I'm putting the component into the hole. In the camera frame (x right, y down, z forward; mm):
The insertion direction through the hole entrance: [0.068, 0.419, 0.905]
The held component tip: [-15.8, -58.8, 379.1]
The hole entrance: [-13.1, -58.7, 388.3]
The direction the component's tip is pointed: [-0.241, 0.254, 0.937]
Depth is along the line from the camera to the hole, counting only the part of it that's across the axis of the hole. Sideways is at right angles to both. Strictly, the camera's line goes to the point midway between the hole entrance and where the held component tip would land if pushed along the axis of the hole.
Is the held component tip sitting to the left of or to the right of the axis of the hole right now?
left
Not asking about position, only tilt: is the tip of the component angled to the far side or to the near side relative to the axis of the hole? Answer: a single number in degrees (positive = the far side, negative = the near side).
13
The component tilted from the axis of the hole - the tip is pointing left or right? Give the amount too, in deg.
left, 16°
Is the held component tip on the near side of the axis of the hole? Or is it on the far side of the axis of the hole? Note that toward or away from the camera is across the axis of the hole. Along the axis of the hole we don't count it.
near side
